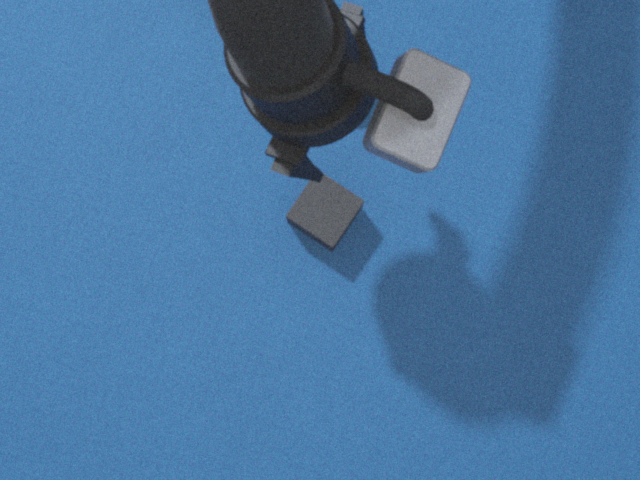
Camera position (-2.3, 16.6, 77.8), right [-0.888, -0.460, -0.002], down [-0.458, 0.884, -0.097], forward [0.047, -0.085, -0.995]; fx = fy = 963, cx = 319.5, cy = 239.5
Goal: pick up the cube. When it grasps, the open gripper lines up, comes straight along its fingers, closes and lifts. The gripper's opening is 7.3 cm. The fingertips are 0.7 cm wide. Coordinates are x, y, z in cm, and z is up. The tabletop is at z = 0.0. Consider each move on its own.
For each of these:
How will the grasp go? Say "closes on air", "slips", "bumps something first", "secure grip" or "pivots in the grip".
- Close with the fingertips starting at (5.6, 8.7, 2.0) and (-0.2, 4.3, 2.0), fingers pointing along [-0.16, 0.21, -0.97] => slips
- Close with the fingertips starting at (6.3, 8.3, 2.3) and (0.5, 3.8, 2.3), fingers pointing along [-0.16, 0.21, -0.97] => slips
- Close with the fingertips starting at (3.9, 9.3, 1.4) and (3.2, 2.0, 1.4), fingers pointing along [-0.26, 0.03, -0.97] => bumps something first
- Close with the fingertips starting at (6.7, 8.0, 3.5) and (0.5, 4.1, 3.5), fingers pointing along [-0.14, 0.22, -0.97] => slips
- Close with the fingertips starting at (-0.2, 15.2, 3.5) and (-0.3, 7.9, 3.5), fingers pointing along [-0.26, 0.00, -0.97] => bumps something first
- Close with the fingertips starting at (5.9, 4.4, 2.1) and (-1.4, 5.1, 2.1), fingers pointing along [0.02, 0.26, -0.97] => closes on air
